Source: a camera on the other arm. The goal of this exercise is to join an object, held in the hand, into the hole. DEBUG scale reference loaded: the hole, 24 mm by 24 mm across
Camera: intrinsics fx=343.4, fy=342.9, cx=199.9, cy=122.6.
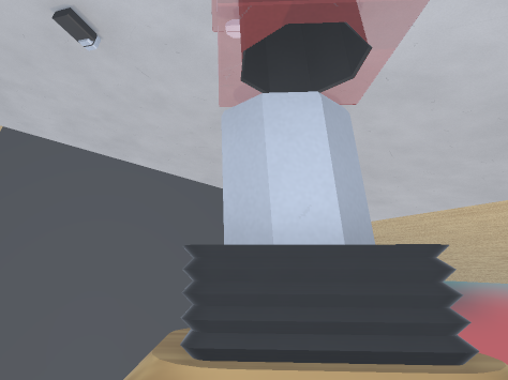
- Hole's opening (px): x=301, y=65
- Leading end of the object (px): x=280, y=119
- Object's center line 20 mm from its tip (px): x=291, y=225
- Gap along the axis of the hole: 12.5 mm
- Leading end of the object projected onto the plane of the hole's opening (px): x=274, y=67
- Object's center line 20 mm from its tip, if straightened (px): x=291, y=224
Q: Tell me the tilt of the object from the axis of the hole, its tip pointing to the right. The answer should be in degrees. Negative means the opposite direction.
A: +0.5
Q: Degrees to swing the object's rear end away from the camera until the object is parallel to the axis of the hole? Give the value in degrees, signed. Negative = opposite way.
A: -2.5
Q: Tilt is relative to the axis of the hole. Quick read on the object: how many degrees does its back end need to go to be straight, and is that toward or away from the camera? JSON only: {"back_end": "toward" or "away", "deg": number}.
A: {"back_end": "toward", "deg": 2.5}
